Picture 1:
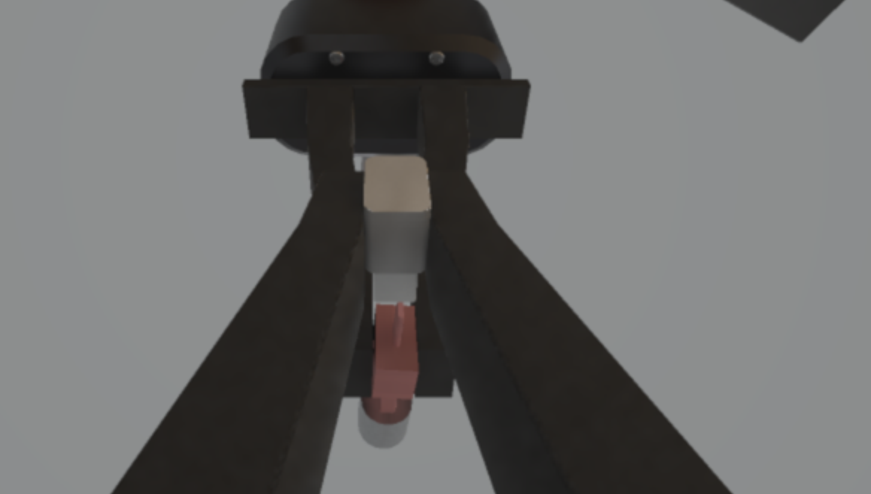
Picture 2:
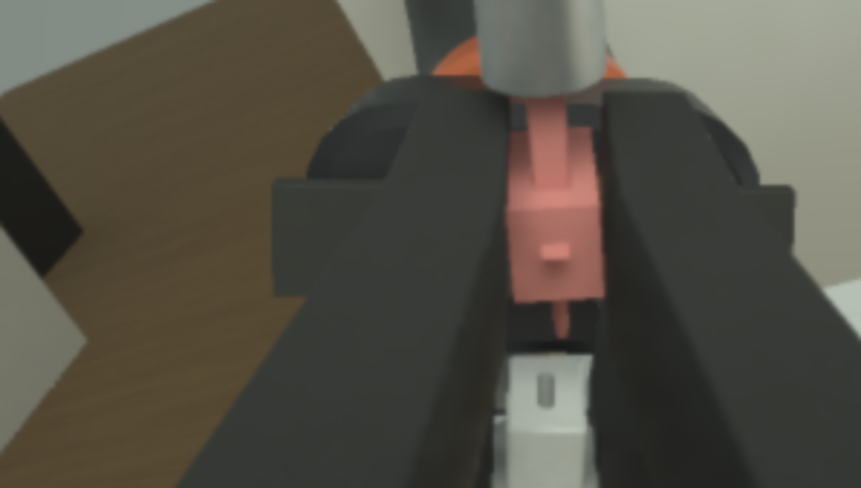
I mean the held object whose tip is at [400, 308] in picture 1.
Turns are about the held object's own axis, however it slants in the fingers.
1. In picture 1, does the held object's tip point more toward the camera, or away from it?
toward
